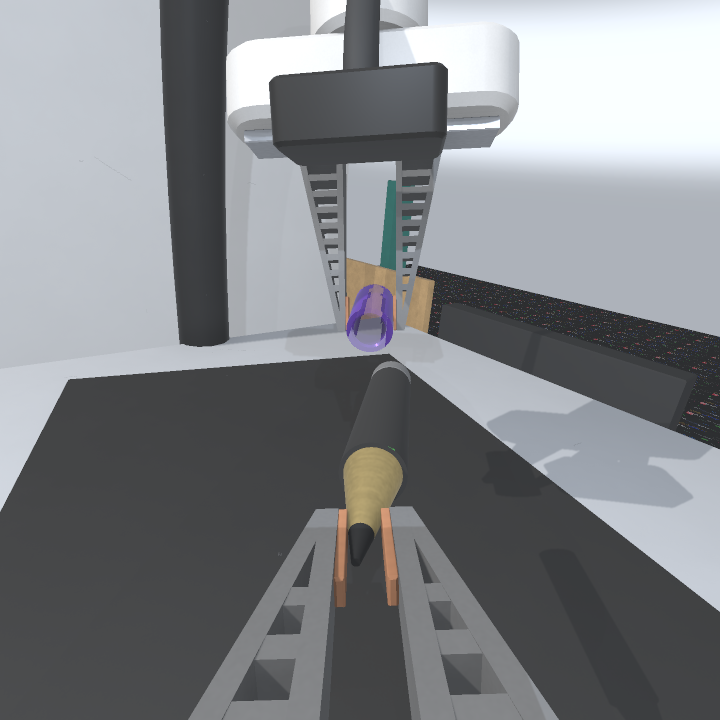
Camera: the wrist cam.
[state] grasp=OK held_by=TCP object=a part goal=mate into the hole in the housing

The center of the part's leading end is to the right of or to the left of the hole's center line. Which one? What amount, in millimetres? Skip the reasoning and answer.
right, 12 mm

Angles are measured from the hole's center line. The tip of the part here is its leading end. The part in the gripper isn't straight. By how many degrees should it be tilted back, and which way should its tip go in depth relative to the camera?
11°, tip toward the camera

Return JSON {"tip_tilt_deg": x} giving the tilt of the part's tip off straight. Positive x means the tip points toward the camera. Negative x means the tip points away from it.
{"tip_tilt_deg": -11}

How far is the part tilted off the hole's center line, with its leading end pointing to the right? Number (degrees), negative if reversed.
+3

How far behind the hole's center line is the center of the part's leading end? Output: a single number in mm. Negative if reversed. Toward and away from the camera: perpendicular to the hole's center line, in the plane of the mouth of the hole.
+2

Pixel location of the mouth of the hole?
(369, 330)

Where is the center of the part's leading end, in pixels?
(391, 379)

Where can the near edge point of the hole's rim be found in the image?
(371, 315)

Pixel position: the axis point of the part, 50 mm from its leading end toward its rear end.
(381, 430)

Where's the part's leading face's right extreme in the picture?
(407, 381)

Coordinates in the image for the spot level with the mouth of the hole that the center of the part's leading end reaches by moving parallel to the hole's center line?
(393, 336)
